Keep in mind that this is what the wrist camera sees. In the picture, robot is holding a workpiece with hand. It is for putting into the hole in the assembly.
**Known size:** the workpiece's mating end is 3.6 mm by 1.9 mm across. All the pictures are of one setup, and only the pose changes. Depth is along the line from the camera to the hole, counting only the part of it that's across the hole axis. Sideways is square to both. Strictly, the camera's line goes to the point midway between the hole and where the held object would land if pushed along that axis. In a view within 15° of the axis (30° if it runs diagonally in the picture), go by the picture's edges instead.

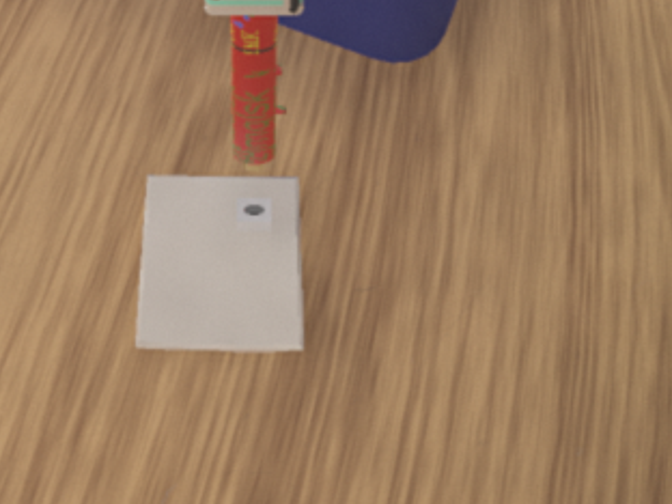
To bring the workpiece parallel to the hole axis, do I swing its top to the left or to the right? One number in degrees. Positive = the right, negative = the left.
0
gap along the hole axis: 22 mm

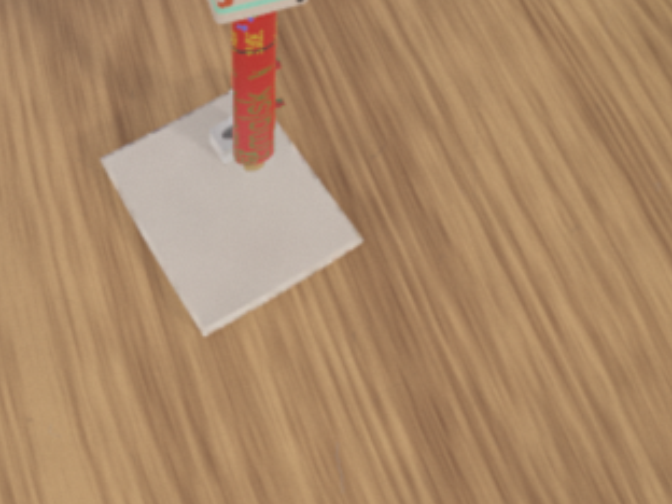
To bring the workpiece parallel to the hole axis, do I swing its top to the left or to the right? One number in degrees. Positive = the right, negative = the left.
-1
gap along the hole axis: 0 mm

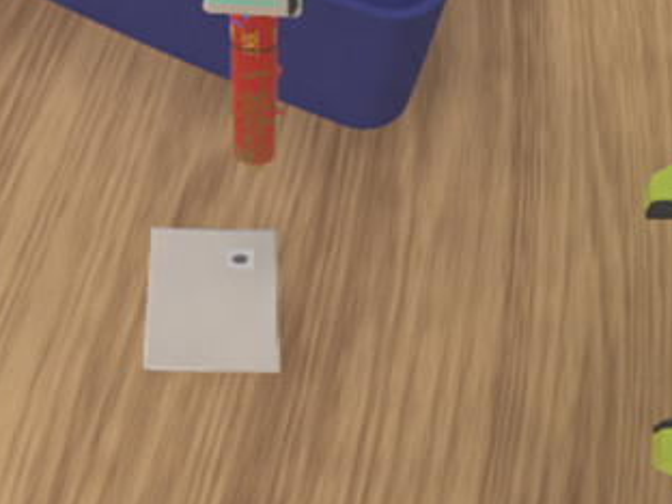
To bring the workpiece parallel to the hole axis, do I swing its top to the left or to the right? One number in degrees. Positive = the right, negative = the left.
0
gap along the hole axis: 57 mm

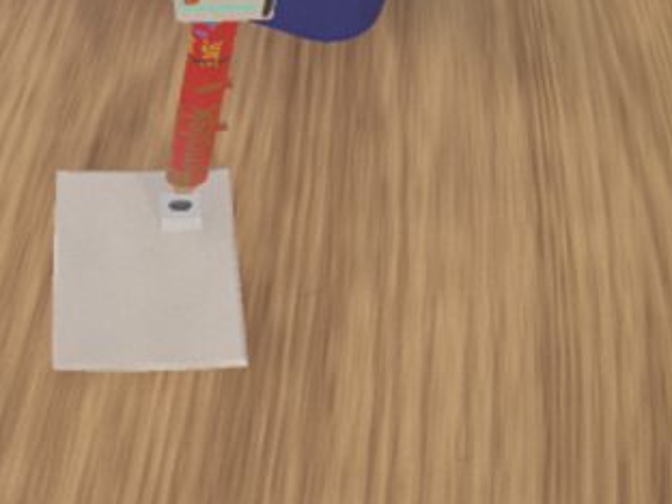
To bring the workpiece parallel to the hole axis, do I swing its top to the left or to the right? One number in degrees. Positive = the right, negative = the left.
-5
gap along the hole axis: 4 mm

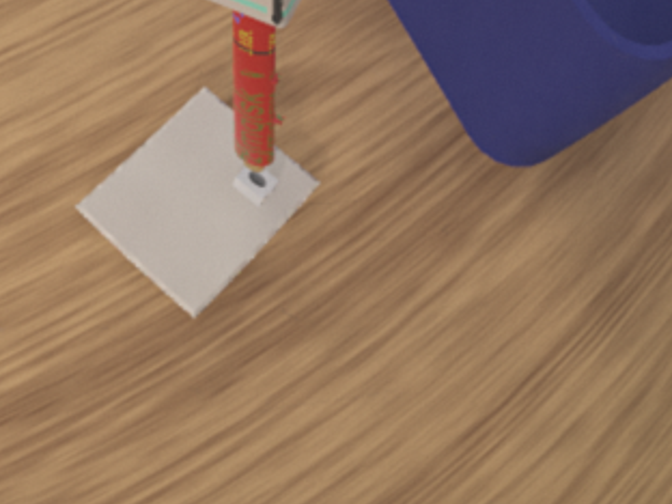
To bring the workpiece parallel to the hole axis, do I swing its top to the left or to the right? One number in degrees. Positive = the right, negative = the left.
8
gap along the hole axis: 17 mm

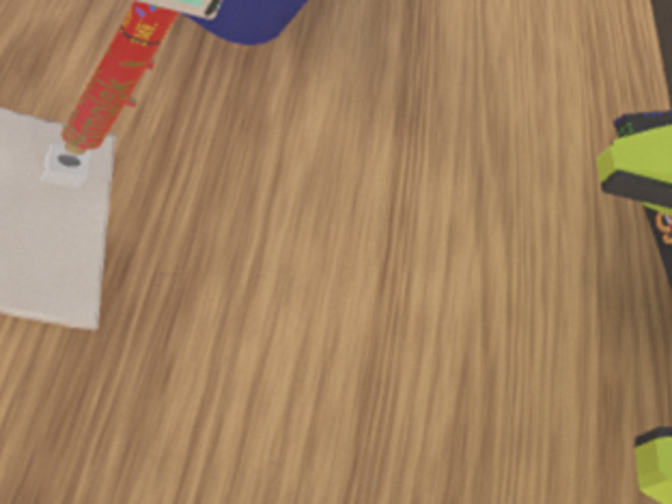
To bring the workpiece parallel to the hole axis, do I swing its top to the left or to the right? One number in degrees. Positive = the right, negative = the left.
0
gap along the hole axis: 5 mm

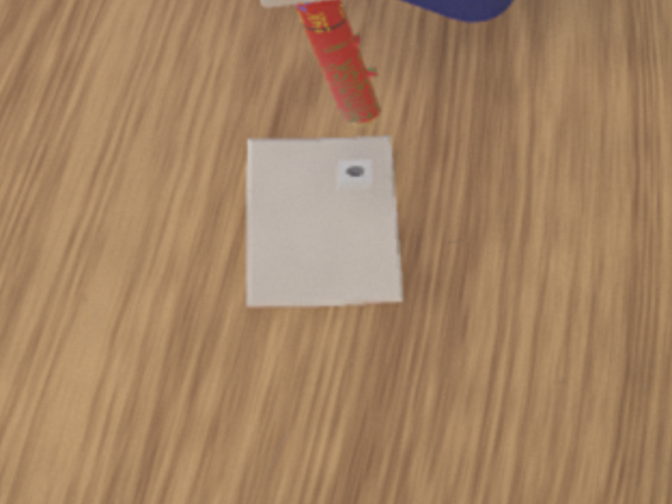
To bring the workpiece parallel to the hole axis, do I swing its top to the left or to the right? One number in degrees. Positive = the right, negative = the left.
13
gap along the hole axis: 28 mm
